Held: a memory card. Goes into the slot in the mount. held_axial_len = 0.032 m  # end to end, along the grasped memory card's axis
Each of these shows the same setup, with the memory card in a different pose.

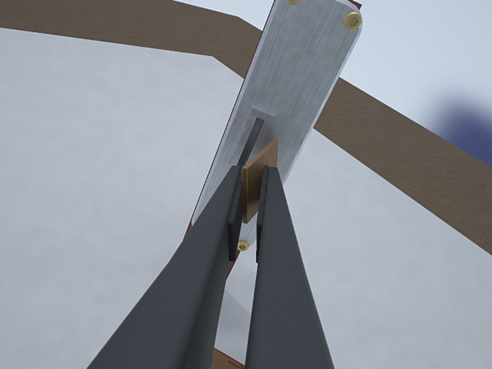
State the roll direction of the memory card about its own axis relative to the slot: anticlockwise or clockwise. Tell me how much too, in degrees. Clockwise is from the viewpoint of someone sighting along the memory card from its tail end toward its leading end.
21 degrees anticlockwise
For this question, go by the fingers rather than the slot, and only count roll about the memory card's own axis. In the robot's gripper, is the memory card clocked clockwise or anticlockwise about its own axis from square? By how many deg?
0 degrees
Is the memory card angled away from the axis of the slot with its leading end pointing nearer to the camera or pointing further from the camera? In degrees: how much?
0 degrees
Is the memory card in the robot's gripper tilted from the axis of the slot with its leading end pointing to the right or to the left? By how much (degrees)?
20 degrees right
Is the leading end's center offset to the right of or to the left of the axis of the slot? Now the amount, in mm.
12.2 mm right
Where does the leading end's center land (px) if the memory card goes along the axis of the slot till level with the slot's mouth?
[275, 161]
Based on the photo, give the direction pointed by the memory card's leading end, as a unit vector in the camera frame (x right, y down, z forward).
[0.42, -0.41, 0.81]

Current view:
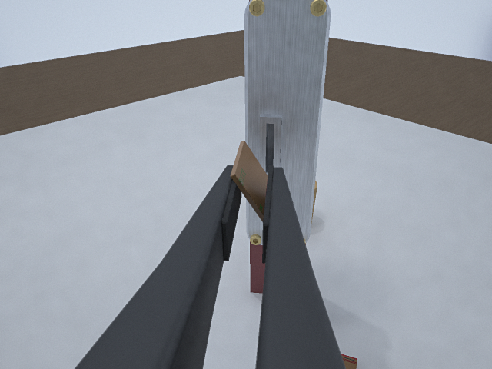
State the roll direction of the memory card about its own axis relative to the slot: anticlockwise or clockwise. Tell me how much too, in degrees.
32 degrees anticlockwise
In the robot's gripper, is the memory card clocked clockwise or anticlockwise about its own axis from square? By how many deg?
32 degrees anticlockwise
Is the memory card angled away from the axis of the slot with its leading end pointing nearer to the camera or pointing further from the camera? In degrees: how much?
1 degree further
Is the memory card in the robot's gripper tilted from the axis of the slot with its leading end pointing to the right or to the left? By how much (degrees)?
0 degrees
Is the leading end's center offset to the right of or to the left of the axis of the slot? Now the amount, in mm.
5.2 mm left
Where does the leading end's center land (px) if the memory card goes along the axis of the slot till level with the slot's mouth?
[258, 149]
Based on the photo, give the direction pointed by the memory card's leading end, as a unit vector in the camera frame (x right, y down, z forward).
[0.10, -0.49, 0.87]

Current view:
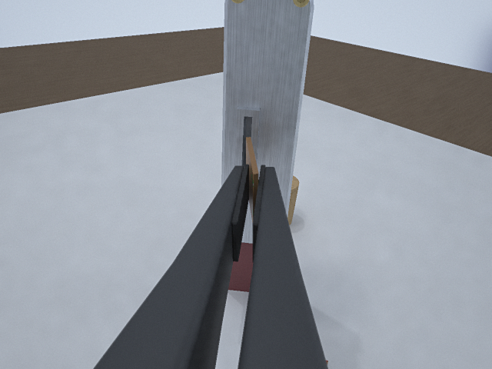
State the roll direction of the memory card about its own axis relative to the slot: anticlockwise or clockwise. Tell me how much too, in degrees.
3 degrees anticlockwise
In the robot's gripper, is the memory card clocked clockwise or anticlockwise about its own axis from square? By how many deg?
0 degrees
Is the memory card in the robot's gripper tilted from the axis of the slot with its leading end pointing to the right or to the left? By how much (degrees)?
10 degrees left
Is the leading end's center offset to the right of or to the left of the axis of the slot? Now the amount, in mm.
2.5 mm right
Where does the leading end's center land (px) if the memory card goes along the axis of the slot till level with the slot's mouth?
[250, 152]
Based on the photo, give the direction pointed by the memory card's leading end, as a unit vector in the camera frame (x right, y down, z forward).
[-0.08, -0.52, 0.85]

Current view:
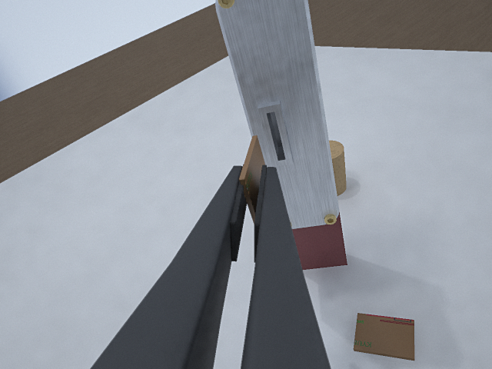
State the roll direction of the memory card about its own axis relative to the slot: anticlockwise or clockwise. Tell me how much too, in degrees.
1 degree anticlockwise
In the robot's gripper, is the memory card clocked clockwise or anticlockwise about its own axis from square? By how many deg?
14 degrees anticlockwise
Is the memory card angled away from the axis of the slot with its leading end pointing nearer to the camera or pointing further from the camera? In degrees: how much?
1 degree nearer
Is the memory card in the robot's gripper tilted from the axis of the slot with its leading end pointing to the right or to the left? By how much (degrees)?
6 degrees right
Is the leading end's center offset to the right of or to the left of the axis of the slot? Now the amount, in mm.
6.3 mm left
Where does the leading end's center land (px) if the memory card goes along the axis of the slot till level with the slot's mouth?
[262, 145]
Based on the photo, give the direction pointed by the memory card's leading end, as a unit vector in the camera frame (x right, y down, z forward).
[0.17, -0.60, 0.78]

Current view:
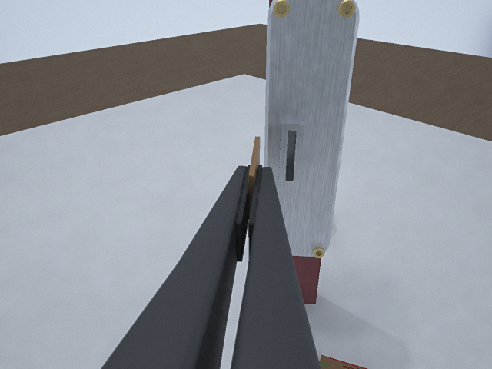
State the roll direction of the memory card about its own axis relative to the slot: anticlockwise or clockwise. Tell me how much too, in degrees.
0 degrees
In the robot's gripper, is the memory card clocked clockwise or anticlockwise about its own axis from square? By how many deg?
0 degrees
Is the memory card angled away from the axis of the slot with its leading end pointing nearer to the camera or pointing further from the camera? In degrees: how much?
3 degrees nearer
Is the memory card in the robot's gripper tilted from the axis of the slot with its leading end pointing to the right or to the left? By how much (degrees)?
0 degrees
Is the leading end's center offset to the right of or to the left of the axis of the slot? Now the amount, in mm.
14.7 mm left
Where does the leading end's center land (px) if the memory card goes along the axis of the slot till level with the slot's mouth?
[258, 155]
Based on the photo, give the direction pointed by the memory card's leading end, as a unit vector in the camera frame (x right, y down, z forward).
[0.10, -0.55, 0.83]

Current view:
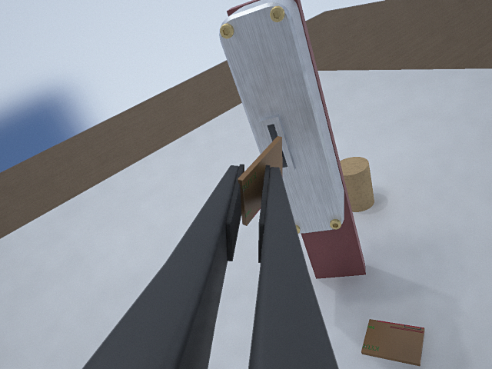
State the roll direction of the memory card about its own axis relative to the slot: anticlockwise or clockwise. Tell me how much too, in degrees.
18 degrees clockwise
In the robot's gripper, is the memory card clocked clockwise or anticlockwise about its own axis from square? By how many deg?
2 degrees anticlockwise
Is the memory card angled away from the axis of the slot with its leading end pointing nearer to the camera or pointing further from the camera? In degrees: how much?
12 degrees nearer
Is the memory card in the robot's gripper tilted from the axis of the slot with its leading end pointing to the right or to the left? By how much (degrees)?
17 degrees right
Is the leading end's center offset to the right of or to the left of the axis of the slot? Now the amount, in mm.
3.0 mm right
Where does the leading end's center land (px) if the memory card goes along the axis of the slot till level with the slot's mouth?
[289, 128]
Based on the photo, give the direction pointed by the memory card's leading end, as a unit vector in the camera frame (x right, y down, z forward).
[0.52, -0.58, 0.63]

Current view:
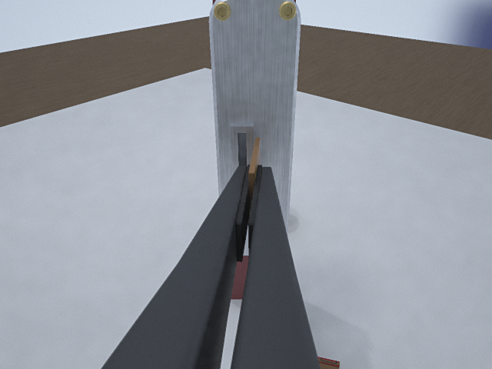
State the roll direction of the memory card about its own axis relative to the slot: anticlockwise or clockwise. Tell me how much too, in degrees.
0 degrees
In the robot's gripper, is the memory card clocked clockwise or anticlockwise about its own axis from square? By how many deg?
0 degrees
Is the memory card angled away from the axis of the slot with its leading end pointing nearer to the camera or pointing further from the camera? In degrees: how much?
1 degree further
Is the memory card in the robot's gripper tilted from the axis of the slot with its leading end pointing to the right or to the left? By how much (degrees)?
5 degrees right
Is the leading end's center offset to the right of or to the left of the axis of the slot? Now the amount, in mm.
6.9 mm right
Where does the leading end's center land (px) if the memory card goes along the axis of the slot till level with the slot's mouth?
[257, 159]
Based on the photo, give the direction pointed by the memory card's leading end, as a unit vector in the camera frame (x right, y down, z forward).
[0.10, -0.51, 0.86]

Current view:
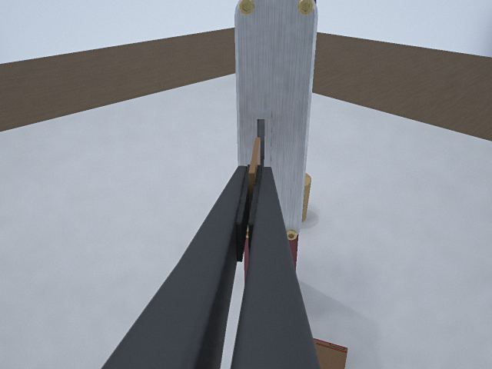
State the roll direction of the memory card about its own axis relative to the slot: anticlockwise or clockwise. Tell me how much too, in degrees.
0 degrees
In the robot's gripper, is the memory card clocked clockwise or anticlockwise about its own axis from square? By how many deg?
0 degrees
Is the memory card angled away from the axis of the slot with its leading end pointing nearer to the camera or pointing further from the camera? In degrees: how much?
0 degrees
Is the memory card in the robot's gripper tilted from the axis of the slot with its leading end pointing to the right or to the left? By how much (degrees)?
0 degrees
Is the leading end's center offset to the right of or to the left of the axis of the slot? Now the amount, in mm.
0.0 mm
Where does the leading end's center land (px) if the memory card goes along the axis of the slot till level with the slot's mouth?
[260, 143]
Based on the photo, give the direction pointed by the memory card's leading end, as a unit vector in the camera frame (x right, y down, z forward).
[0.10, -0.51, 0.86]
